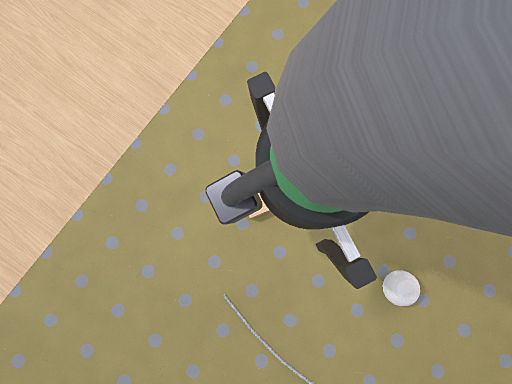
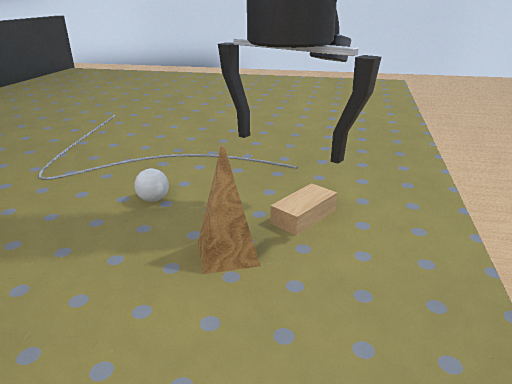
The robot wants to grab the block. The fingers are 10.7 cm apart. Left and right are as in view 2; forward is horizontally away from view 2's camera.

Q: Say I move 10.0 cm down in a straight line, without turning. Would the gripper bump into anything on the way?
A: Yes.
